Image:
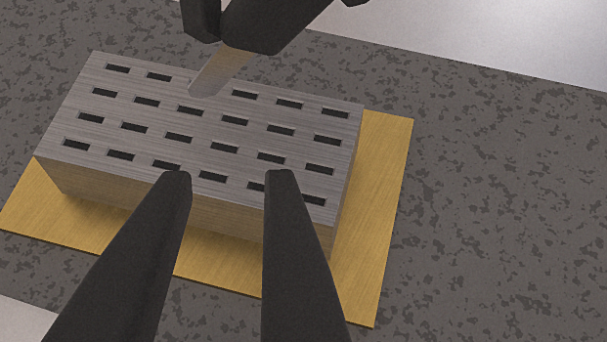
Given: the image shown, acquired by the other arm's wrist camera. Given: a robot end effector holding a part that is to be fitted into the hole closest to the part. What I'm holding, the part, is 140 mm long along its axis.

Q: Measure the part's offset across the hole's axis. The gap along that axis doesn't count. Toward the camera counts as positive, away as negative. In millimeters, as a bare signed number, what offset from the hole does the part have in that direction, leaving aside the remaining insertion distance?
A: -2.9
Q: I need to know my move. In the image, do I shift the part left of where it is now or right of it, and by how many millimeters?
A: Left of it, 1.7 mm
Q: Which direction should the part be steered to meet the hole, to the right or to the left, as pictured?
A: It should be steered to the left.
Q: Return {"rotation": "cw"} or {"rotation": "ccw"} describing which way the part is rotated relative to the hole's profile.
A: {"rotation": "ccw"}
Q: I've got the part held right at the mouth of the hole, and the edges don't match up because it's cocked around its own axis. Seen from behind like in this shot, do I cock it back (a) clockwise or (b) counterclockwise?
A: a
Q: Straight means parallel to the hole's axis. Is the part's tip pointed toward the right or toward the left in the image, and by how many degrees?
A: Toward the left, 19°
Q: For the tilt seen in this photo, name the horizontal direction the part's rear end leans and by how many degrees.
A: Right, 19°
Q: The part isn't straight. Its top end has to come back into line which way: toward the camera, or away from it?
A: away
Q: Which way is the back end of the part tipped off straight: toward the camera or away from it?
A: The back end is tipped toward the camera.
